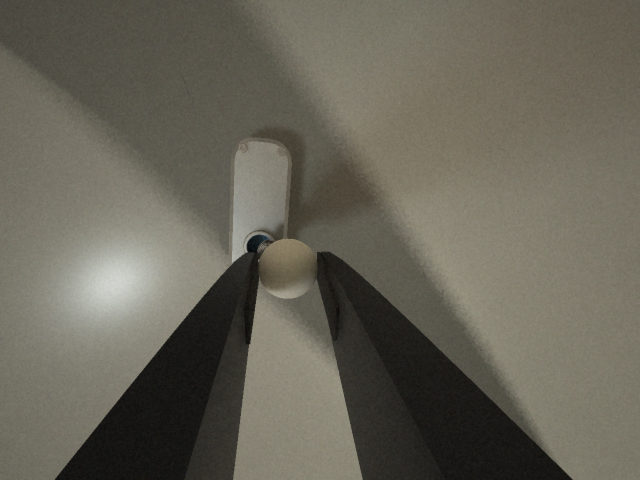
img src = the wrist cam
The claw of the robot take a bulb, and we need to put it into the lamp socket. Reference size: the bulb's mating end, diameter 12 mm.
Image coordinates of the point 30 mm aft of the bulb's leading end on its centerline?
[291, 271]
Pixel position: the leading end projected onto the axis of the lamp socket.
[258, 252]
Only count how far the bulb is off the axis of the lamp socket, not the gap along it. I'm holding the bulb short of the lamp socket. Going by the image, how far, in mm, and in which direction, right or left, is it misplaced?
4.7 mm, right
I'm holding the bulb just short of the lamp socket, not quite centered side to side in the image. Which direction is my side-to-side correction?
Leftward.
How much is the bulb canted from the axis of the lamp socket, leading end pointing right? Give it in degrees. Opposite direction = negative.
-17
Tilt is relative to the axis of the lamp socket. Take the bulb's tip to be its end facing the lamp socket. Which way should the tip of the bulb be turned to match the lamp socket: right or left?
Right
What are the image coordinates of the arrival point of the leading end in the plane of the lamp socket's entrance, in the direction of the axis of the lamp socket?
[269, 246]
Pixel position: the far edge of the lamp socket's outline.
[258, 259]
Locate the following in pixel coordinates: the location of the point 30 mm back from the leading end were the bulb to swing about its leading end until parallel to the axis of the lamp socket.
[267, 273]
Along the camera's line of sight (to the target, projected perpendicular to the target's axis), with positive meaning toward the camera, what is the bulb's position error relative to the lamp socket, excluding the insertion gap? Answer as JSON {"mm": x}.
{"mm": 1.1}
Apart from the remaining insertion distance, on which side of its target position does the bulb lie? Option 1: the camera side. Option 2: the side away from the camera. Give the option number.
1
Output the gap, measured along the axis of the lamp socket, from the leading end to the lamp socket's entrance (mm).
8.6 mm
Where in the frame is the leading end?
[269, 251]
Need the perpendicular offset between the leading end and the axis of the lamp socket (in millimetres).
4.8 mm
